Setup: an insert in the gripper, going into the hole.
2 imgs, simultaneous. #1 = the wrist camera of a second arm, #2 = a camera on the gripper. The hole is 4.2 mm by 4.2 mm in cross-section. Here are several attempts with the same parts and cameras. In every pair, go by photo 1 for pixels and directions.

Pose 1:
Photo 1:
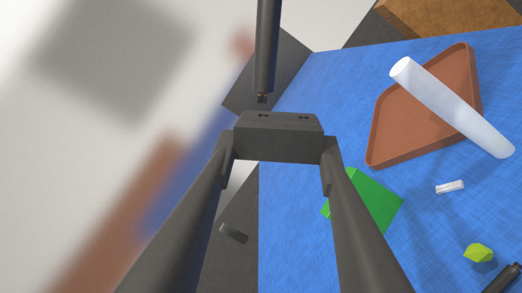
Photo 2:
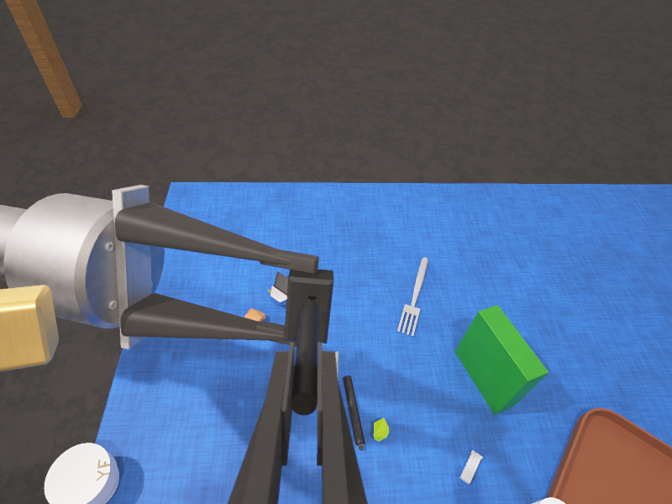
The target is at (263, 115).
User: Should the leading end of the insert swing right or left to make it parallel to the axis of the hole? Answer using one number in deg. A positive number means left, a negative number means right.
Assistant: -2
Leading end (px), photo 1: (262, 102)
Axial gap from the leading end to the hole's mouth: 6 mm

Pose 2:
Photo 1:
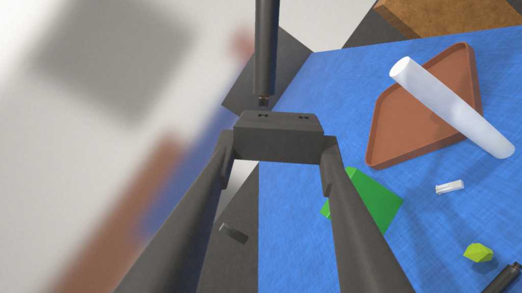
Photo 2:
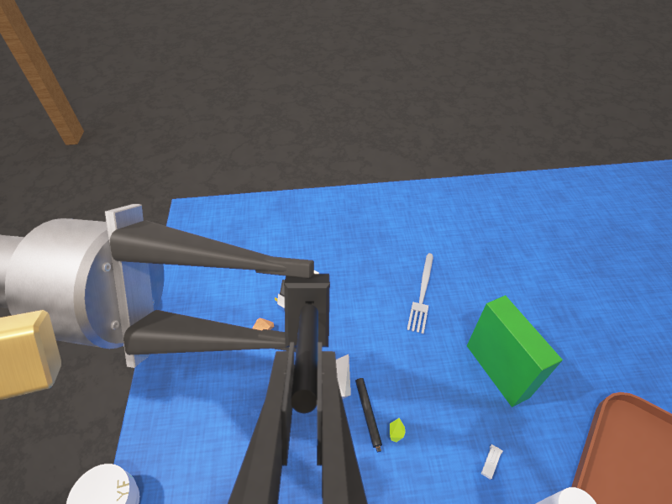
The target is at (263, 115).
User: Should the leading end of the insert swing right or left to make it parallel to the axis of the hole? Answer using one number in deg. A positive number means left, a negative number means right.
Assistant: 0
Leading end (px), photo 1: (263, 105)
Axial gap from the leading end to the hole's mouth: 4 mm

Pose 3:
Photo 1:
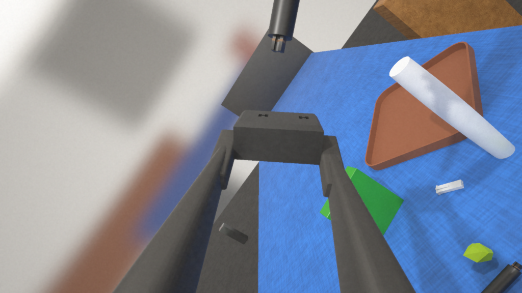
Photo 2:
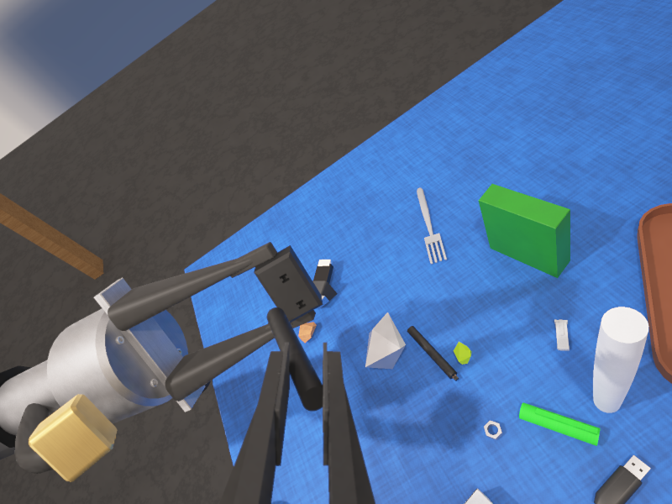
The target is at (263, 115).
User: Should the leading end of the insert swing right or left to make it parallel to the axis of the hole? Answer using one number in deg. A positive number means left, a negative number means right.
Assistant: -8
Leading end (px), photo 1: (277, 51)
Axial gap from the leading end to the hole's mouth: 26 mm
